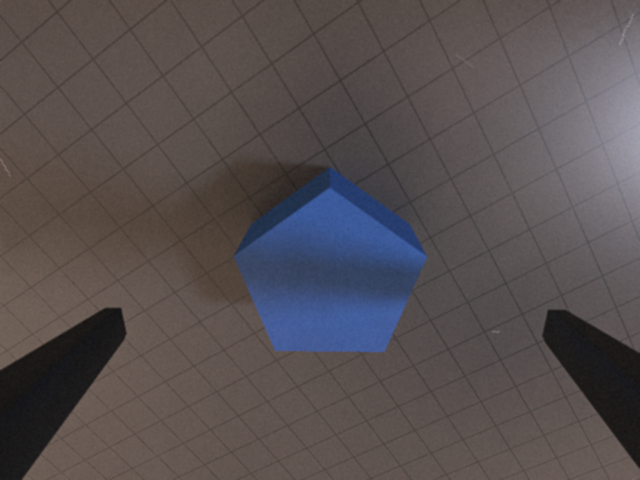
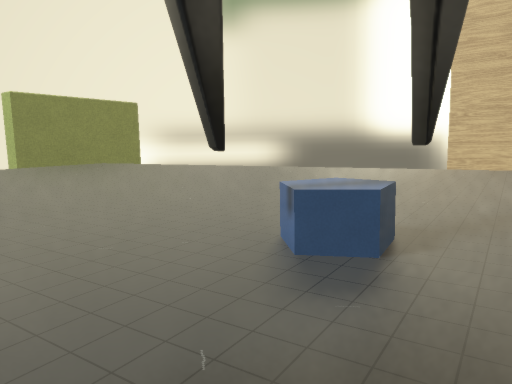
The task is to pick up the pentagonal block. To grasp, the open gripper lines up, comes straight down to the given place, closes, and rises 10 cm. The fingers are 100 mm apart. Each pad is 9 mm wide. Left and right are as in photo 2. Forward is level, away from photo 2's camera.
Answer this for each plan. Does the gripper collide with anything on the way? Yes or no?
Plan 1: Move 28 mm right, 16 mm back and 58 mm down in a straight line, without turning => Yes
